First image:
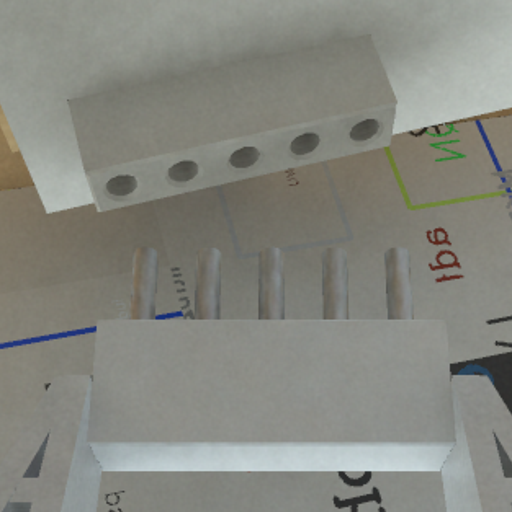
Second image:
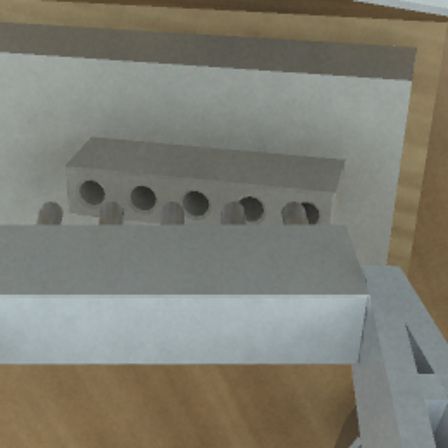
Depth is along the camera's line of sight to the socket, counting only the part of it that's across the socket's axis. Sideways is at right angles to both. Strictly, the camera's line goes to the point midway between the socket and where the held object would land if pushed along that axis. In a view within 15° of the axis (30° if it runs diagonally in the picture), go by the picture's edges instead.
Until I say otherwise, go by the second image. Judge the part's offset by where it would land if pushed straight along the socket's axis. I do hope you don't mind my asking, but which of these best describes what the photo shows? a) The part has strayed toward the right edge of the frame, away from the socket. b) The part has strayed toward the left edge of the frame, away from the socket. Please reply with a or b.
b
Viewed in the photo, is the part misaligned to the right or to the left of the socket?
Left
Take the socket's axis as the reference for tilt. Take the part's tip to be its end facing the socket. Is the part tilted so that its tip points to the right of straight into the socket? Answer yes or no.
no
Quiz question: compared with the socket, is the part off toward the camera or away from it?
Toward it
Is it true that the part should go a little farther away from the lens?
Yes
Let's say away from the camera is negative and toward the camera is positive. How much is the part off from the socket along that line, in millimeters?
+3.8 mm
